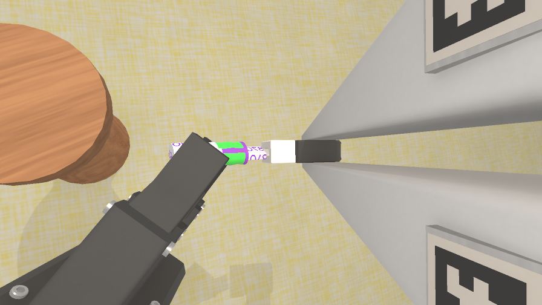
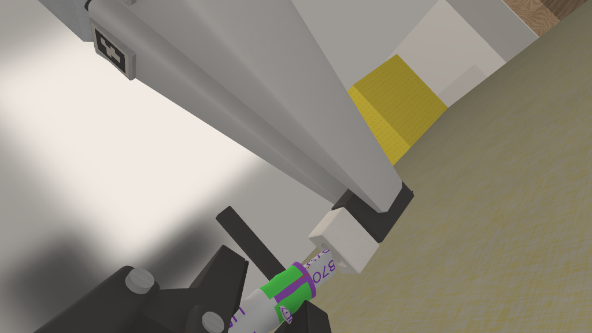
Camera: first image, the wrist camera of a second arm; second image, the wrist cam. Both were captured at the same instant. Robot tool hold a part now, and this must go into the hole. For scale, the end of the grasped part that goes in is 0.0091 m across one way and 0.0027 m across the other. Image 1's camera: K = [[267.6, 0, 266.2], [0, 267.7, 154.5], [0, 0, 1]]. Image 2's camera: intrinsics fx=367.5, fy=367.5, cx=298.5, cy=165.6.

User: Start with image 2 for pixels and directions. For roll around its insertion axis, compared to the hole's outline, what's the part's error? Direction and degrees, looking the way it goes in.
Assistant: Clockwise 29°
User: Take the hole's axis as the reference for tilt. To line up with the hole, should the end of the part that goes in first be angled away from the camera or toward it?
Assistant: toward
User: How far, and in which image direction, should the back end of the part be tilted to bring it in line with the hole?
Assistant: 14° to the right
